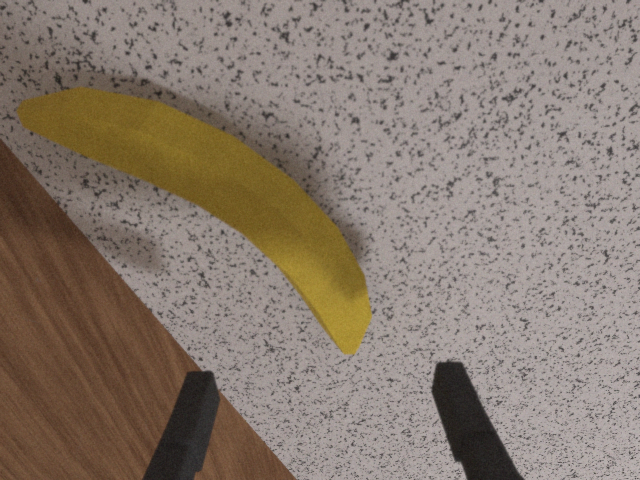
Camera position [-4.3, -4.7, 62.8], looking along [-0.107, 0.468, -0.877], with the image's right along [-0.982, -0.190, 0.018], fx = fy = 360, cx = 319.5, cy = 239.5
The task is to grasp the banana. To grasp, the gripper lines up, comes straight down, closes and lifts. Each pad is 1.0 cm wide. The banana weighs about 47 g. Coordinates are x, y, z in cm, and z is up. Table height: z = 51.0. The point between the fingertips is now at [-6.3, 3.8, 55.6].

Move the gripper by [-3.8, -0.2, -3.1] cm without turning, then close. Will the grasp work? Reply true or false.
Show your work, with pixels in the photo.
Open fingertips: [338, 324] and [506, 318]
Their height above the table: 1.5 cm
Way in: a finger hits the banana at [323, 321].
Answer: false

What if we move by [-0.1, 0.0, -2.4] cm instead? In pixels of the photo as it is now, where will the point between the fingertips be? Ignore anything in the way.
[326, 325]

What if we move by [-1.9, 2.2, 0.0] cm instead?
[369, 434]

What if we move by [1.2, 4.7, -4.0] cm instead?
[274, 376]
